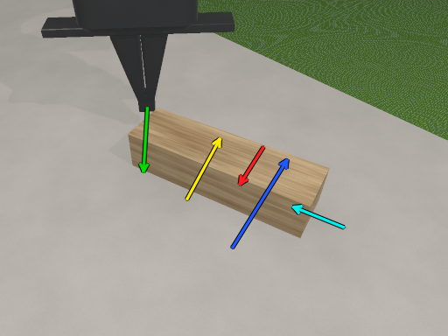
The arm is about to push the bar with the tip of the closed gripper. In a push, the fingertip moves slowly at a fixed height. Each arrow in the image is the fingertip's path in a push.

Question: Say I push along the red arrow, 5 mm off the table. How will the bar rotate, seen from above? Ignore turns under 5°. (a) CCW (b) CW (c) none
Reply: b
